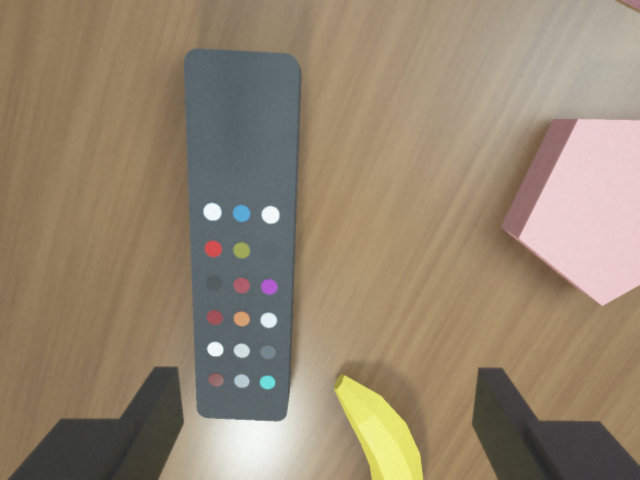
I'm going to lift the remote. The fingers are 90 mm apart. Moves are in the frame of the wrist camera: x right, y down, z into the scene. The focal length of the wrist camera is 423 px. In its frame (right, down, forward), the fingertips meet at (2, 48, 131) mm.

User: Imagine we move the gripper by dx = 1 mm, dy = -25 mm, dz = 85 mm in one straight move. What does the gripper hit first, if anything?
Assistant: The remote

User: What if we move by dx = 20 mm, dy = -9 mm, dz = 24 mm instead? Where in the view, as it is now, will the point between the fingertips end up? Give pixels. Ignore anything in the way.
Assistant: (380, 345)

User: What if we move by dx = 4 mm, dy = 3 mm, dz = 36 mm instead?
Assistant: (334, 368)

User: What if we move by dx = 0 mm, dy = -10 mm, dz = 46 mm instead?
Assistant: (325, 329)
